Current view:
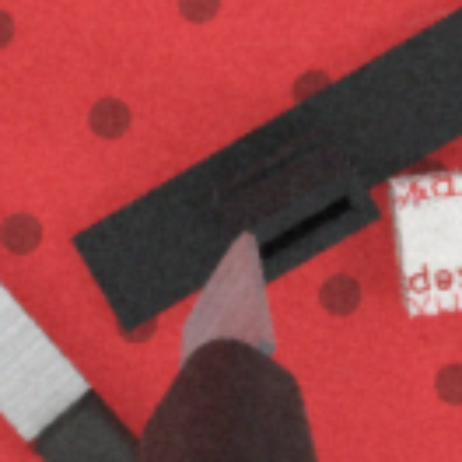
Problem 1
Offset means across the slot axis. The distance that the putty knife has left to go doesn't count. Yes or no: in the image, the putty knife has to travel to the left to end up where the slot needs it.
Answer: No
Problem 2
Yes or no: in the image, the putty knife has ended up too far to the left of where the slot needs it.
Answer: Yes
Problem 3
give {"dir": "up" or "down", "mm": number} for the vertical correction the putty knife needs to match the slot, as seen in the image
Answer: {"dir": "up", "mm": 5.7}
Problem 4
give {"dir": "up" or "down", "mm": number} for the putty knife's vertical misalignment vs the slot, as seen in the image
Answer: {"dir": "down", "mm": 5.7}
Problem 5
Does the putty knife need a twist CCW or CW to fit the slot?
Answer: It needs a 26.7° twist CW.
